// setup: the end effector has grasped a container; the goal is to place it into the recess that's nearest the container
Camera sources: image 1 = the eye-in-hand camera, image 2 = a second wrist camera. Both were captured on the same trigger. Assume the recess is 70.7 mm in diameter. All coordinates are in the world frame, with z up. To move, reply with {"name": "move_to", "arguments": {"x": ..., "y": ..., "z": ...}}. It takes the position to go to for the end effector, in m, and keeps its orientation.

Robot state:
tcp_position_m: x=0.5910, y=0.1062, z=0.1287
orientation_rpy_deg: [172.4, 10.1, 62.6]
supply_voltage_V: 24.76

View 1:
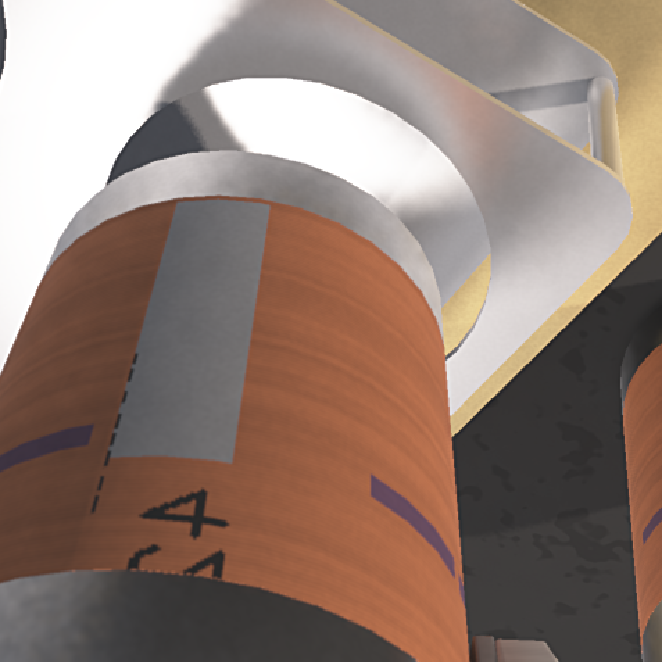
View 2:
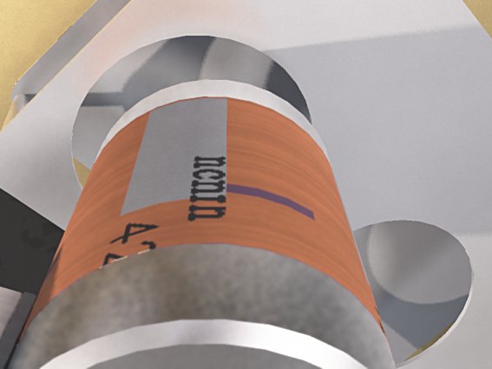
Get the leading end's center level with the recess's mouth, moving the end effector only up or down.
{"name": "move_to", "arguments": {"x": 0.5910, "y": 0.1062, "z": 0.1110}}
